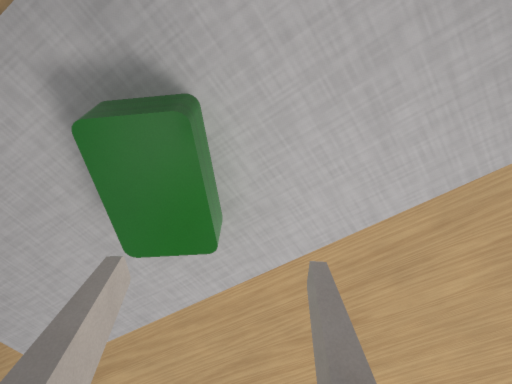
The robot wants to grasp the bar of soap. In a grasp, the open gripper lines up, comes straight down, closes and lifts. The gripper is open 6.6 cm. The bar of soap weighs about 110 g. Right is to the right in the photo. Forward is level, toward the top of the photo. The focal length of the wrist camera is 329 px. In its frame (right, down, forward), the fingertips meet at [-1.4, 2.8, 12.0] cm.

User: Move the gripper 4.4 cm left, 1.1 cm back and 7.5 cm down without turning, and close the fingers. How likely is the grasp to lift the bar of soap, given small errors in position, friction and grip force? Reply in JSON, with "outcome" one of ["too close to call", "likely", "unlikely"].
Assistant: {"outcome": "likely"}

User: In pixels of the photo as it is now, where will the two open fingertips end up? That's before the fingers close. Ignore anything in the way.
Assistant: [102, 182] and [216, 184]

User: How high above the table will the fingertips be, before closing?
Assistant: 1.5 cm
